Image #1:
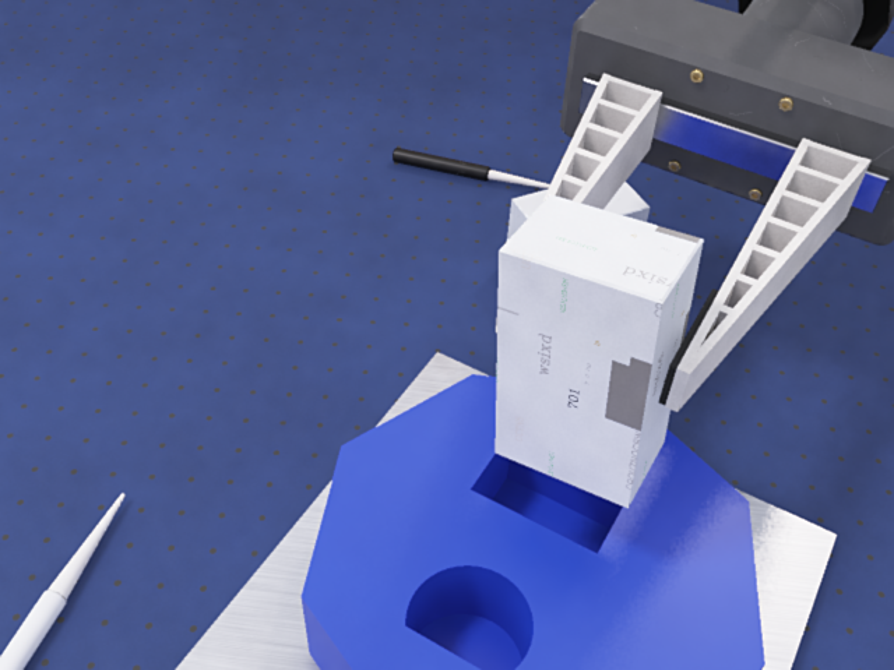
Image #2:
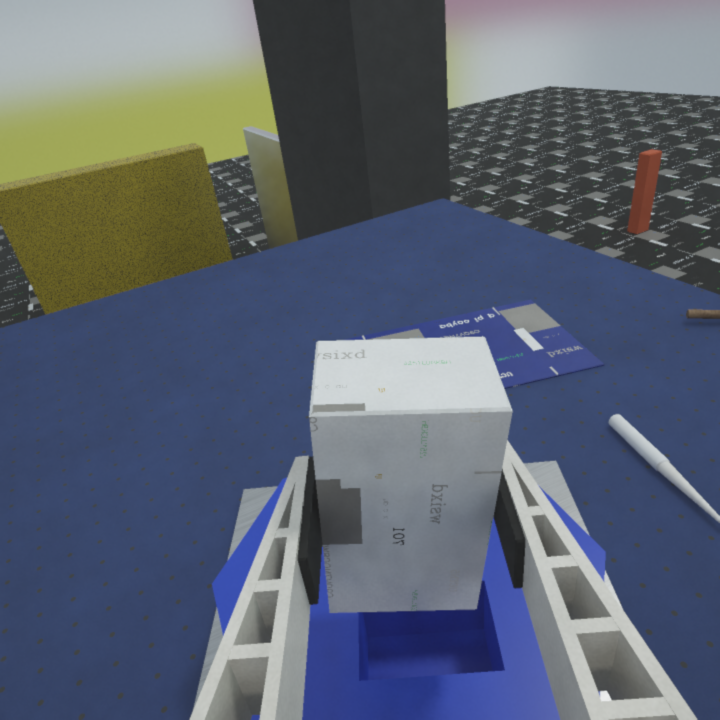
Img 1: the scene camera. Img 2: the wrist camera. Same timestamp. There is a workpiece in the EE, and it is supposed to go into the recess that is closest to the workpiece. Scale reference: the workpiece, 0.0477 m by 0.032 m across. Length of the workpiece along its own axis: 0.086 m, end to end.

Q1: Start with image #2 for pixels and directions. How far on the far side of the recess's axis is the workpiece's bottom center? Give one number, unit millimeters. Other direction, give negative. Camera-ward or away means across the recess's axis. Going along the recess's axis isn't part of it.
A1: 4
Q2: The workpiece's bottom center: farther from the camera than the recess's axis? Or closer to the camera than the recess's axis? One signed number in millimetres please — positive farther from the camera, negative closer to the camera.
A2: 4
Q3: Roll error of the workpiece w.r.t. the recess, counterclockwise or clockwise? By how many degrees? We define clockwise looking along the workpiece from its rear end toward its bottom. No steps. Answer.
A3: 0°
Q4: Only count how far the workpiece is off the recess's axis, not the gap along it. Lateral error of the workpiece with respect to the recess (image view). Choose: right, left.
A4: Left
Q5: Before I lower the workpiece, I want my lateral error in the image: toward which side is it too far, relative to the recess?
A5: The left.
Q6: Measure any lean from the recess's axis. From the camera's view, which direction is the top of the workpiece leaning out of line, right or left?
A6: Right
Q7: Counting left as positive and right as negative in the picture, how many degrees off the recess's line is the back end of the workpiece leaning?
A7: -5°
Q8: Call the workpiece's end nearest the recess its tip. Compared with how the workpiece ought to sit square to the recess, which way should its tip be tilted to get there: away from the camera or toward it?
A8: Toward it
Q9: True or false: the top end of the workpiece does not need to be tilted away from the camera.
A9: False
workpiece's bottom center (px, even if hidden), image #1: (579, 448)
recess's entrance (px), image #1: (553, 486)
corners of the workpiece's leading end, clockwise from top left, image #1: (538, 397), (661, 444), (626, 507), (498, 453)
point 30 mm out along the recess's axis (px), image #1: (564, 435)
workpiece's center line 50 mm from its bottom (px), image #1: (591, 338)
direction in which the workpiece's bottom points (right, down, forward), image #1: [0.02, 0.75, 0.66]
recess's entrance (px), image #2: (425, 627)
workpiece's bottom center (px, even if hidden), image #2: (399, 568)
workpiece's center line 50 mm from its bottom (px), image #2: (402, 468)
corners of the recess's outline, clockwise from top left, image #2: (358, 590), (484, 580), (505, 670), (359, 680)
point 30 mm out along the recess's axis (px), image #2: (421, 578)
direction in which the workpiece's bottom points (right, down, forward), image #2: [0.02, 0.82, 0.58]
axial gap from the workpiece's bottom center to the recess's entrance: 32 mm
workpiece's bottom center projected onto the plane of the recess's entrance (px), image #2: (405, 620)
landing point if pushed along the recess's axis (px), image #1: (567, 501)
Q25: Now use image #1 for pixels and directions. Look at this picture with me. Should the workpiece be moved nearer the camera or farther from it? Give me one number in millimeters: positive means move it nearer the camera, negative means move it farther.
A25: -5 mm
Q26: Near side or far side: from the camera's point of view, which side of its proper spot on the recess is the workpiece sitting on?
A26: Near side
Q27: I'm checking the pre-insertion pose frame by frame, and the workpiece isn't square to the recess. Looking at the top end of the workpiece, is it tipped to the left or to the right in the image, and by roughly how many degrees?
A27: To the left, about 5°
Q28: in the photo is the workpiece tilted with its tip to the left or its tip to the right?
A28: right
